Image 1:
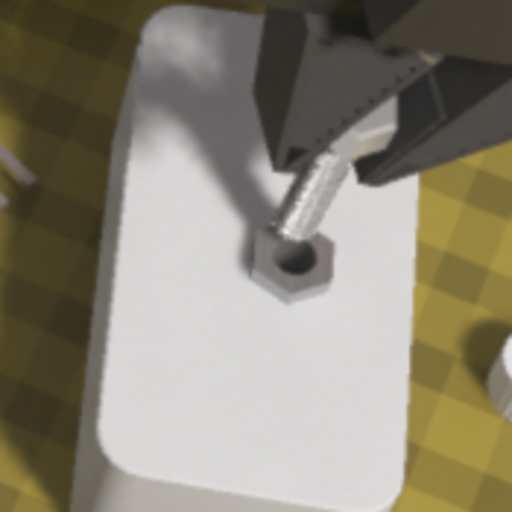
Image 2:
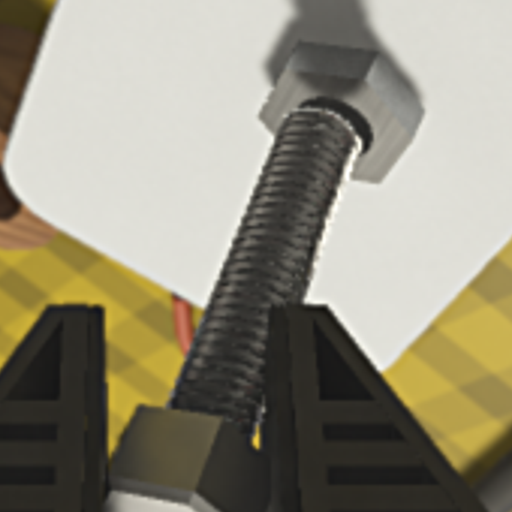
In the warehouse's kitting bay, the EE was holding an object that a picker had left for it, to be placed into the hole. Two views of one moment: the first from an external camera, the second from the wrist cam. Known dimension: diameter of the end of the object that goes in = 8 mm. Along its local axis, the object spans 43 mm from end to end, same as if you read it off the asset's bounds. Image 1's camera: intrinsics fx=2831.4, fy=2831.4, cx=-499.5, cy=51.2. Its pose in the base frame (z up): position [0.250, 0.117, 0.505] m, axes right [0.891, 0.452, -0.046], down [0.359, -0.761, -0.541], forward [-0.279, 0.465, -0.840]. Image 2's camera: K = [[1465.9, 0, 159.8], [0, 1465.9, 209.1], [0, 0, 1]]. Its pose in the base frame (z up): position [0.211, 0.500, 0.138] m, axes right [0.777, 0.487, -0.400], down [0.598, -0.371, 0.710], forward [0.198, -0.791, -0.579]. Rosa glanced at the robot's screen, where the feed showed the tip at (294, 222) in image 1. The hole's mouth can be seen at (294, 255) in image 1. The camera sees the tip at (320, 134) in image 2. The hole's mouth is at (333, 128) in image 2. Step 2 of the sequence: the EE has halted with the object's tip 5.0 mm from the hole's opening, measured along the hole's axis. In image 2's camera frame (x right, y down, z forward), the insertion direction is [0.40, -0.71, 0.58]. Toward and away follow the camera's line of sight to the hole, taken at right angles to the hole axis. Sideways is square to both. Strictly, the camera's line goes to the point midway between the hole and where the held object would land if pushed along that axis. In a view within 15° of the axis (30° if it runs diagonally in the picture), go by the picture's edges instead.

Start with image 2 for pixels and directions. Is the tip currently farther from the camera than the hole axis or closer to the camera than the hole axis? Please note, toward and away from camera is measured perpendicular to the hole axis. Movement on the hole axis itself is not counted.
Closer

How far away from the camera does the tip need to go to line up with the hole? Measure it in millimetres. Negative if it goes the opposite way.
+4

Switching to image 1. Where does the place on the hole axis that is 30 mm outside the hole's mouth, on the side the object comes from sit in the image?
(326, 173)

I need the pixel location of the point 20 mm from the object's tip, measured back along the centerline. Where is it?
(323, 169)

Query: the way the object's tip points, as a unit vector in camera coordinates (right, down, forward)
[-0.02, 0.52, 0.85]

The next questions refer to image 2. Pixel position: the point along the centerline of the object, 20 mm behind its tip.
(257, 299)

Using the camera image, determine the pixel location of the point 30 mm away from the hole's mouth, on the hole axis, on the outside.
(219, 361)

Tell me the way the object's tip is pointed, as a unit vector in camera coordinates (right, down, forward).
[0.34, -0.75, 0.57]

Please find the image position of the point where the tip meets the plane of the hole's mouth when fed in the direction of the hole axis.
(337, 99)

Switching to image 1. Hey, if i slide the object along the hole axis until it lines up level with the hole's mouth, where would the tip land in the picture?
(289, 236)

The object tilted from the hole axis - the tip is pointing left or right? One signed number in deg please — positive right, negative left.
-4

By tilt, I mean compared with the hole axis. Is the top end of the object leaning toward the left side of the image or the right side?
Right side
